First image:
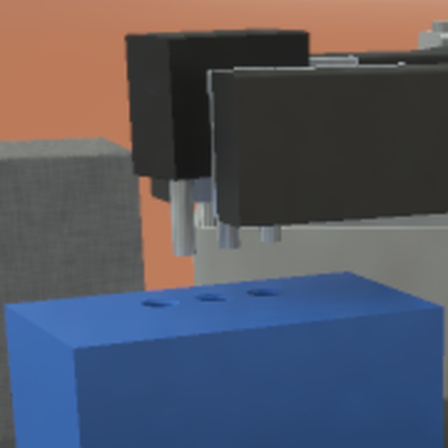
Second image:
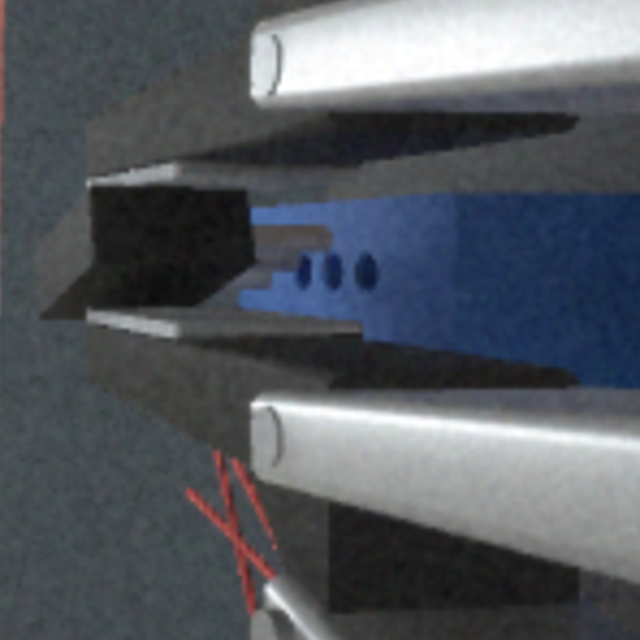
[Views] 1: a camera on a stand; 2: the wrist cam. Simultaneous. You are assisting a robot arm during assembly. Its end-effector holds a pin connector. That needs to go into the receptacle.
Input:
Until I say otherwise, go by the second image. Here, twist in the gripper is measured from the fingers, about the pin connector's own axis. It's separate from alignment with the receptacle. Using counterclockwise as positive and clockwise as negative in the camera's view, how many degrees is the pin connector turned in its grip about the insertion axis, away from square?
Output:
+17.6°
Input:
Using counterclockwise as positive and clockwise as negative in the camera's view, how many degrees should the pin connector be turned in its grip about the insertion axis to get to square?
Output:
-17.6°
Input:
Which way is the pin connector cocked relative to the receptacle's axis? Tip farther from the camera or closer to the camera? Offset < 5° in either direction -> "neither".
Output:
neither
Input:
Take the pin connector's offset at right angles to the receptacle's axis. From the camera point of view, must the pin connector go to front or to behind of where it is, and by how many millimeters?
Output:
To behind, 3.3 mm
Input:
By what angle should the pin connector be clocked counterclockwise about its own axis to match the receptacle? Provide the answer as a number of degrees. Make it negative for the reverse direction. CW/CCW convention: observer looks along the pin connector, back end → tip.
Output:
-17.6
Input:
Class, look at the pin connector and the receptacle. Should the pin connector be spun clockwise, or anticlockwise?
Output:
clockwise
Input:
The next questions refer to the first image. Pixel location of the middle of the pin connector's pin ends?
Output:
(228, 247)
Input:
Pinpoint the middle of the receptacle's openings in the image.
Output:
(213, 297)
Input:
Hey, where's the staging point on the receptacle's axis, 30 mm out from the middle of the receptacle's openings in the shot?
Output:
(204, 77)
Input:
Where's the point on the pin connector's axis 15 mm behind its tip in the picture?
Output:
(223, 138)
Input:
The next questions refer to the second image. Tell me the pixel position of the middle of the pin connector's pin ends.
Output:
(294, 259)
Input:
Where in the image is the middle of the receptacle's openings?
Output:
(332, 272)
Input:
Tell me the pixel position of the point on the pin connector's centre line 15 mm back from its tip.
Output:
(176, 258)
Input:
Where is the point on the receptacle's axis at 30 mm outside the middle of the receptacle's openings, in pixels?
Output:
(100, 273)
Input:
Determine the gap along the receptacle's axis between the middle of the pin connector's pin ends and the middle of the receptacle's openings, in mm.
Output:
6.6
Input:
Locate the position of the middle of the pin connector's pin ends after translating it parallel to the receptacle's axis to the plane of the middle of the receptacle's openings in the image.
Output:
(345, 259)
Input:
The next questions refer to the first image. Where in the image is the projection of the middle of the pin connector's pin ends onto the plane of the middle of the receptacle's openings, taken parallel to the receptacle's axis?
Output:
(230, 293)
